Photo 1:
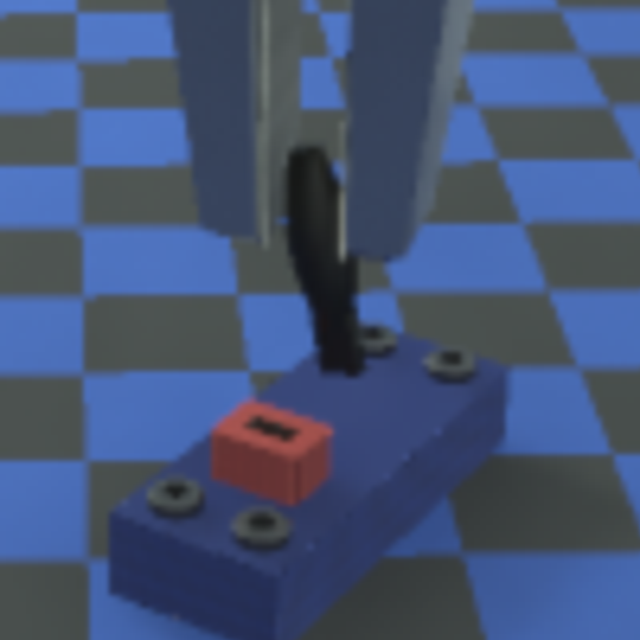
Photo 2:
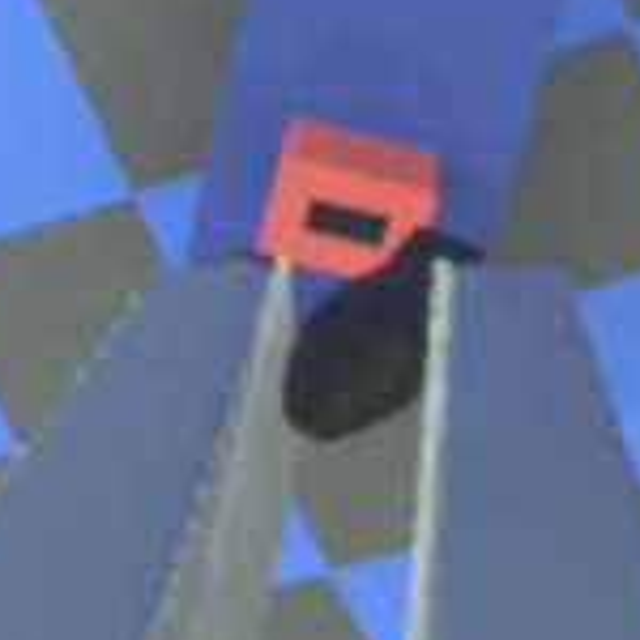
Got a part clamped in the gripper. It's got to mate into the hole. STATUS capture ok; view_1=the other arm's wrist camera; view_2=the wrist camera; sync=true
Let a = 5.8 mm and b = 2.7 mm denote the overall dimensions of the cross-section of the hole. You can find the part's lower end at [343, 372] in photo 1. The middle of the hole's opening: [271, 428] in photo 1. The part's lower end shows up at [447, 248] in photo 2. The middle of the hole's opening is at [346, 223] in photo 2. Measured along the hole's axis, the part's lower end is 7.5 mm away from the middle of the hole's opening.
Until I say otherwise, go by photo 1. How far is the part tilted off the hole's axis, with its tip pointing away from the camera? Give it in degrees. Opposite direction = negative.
-12

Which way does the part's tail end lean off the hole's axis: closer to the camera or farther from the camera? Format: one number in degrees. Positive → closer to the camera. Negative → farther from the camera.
-12

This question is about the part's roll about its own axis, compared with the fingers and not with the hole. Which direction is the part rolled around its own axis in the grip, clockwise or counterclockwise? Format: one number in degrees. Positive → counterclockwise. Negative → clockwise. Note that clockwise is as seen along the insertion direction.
-18

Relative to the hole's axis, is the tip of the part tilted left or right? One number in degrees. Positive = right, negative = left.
12

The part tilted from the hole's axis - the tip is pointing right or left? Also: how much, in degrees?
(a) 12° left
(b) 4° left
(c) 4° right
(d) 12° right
d
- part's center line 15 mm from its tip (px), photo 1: [322, 245]
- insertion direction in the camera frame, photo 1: [0.00, 0.87, 0.50]
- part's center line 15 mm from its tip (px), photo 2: [379, 336]
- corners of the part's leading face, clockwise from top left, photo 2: [417, 222], [487, 249], [478, 274], [409, 247]
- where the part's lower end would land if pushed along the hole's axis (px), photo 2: [450, 196]
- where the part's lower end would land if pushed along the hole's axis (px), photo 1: [340, 430]

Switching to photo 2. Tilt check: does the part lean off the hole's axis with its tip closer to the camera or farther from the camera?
farther
